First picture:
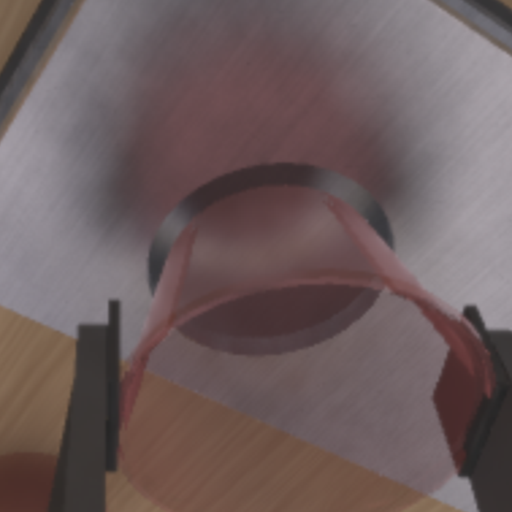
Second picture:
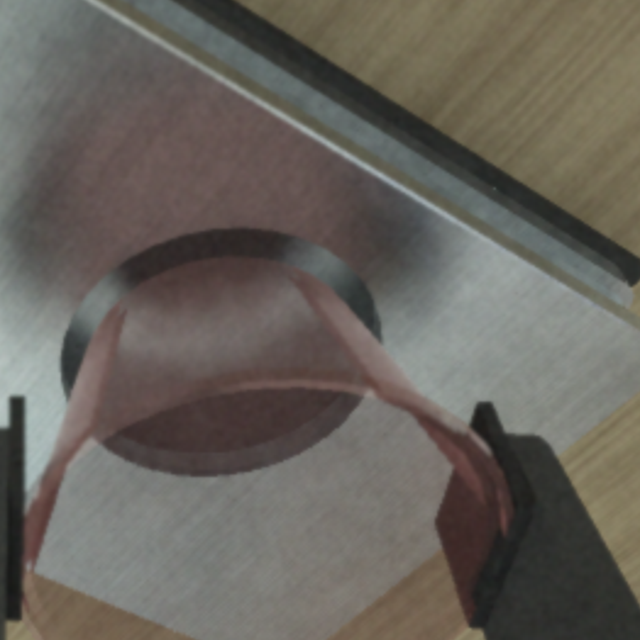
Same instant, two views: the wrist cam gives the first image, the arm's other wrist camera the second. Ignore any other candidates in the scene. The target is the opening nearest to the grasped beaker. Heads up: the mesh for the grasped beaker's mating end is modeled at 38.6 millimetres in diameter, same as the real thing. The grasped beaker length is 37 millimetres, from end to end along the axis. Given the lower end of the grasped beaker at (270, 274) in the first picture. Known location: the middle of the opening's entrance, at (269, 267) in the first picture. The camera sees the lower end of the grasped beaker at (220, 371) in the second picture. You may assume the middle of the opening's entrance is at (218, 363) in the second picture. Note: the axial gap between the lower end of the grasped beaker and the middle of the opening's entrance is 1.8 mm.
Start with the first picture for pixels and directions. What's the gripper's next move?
It's lined up and straight, so slide it straight in.
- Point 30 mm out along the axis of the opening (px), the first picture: (290, 383)
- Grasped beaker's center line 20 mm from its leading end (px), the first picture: (283, 349)
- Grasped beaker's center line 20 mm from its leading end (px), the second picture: (238, 469)
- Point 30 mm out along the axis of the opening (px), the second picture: (246, 515)
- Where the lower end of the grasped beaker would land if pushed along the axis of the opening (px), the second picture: (218, 363)
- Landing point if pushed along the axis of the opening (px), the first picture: (269, 267)
